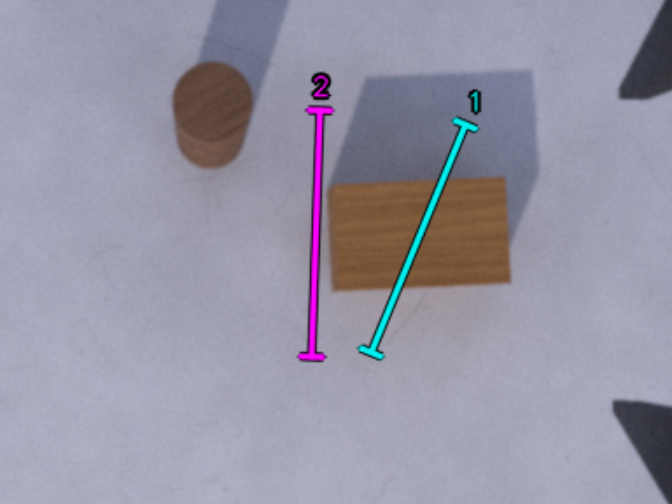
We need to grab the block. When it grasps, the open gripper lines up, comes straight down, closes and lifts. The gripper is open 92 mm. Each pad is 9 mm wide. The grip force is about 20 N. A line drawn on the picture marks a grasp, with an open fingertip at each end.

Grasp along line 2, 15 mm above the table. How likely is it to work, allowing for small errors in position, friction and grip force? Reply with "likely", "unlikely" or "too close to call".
unlikely
